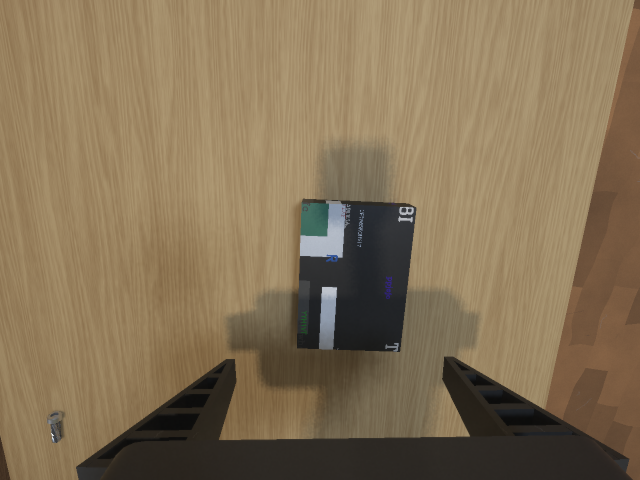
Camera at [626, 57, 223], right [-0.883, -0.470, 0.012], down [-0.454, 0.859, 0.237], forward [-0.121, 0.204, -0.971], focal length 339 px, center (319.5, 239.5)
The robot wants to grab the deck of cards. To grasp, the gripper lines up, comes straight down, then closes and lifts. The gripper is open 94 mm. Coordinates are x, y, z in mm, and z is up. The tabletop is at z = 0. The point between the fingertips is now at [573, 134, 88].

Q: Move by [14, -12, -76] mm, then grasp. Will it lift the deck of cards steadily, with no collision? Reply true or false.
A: false

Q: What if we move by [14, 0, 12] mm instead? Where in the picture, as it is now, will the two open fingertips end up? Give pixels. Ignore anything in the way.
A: [196, 374] and [424, 371]

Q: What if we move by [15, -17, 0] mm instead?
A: [221, 326] and [436, 324]

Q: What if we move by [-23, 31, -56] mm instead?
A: [268, 368] and [414, 367]
